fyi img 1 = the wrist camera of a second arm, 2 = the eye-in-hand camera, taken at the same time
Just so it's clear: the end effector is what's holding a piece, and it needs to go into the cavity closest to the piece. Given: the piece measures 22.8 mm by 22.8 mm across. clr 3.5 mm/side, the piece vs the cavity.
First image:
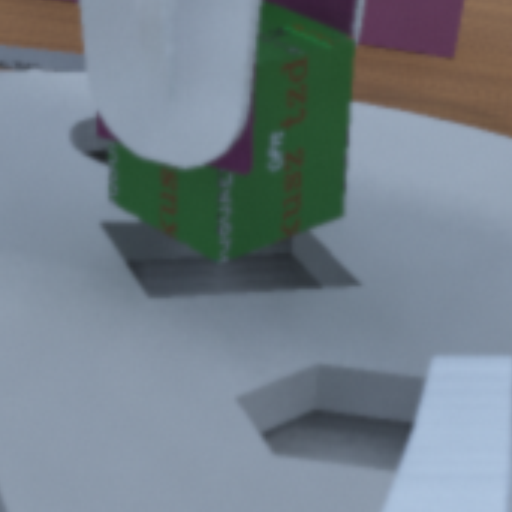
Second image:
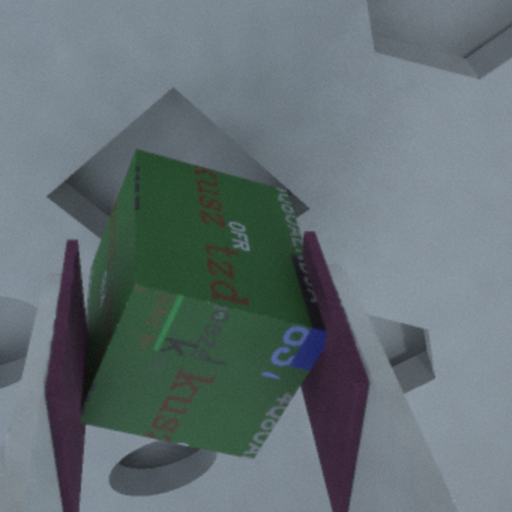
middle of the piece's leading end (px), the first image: (227, 209)
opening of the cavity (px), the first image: (227, 253)
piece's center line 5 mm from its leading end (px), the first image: (228, 177)
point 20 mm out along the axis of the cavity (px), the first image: (235, 117)
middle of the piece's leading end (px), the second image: (185, 230)
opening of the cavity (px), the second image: (175, 202)
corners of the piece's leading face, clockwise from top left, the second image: (135, 148), (286, 190), (228, 302), (90, 268)
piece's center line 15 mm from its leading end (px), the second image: (192, 304)
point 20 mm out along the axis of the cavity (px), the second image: (163, 297)
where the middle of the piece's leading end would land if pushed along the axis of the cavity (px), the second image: (187, 199)
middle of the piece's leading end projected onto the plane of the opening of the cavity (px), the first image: (225, 258)
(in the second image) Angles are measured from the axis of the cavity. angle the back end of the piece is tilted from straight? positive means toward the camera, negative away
+3°
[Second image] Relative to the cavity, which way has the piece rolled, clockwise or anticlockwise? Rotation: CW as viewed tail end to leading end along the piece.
anticlockwise
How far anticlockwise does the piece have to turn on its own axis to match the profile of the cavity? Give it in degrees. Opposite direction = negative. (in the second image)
-25
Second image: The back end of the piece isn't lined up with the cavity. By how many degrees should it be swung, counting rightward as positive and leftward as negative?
-7°
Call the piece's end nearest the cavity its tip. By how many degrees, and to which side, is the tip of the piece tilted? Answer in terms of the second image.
7° to the left
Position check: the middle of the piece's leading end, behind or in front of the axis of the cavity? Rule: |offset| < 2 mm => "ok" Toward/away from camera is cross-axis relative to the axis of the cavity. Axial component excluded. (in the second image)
ok
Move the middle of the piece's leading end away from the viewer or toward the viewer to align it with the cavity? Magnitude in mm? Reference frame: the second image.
1 mm away
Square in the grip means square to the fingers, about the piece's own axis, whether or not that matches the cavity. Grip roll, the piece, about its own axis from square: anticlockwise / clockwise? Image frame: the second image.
clockwise
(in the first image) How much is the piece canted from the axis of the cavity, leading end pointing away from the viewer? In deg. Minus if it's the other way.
7
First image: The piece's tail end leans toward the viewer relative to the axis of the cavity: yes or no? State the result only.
yes
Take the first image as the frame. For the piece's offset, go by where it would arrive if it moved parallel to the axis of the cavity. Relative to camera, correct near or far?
Far
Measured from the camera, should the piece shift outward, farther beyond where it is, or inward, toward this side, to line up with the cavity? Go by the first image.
Outward
